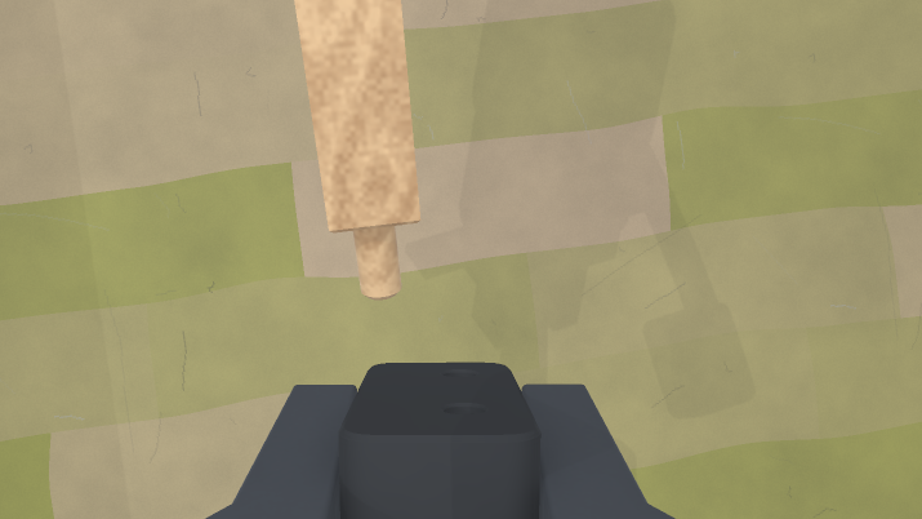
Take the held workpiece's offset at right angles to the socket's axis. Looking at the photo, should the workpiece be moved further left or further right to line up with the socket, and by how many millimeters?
Further right, 12 mm

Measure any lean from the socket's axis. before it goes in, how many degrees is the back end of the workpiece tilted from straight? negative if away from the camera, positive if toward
+18.5°

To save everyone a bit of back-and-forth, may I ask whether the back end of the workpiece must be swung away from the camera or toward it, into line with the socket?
Away

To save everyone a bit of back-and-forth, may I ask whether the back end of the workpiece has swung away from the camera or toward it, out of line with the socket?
Toward

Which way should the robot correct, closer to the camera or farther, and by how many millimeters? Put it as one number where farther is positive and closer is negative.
+14 mm

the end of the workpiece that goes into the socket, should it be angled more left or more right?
left

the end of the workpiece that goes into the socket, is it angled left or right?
right

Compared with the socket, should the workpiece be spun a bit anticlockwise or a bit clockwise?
clockwise

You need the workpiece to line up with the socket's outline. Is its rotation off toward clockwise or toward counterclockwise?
It's off toward counterclockwise.
